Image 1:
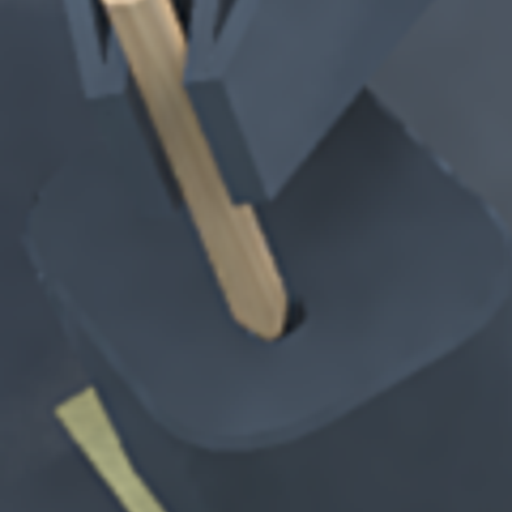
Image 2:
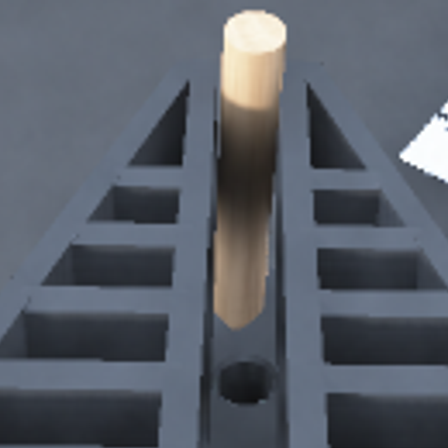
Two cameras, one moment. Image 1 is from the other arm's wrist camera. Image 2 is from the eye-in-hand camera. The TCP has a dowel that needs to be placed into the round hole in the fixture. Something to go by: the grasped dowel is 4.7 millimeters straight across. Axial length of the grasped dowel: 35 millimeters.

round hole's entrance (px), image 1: (276, 316)
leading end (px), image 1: (271, 332)
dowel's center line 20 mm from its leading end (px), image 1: (193, 143)
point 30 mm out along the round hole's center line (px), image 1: (172, 53)
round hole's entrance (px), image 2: (244, 379)
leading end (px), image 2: (235, 321)
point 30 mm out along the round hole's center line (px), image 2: (240, 105)
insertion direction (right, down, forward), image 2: [0.01, 0.87, 0.50]
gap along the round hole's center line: 2.4 mm
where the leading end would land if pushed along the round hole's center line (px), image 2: (236, 340)
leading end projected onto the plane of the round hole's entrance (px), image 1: (278, 351)
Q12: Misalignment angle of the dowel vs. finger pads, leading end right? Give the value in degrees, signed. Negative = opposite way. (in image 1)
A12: 2
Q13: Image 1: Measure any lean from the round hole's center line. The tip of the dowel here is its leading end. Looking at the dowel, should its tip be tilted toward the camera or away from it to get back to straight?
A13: away
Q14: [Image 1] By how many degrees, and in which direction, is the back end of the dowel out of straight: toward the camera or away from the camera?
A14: 8°, away from the camera
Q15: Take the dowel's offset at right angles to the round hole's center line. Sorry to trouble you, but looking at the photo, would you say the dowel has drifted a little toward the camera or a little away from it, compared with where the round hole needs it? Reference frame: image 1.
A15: toward
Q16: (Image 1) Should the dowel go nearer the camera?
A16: No
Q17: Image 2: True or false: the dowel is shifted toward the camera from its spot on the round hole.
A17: False
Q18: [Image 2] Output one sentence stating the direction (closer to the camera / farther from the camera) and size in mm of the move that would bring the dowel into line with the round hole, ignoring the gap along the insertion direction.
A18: Move it 4.6 mm closer to the camera.
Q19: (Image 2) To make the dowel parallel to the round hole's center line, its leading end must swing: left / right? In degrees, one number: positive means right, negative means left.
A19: 3
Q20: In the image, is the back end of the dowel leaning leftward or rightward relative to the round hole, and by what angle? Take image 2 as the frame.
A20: Rightward, 3°
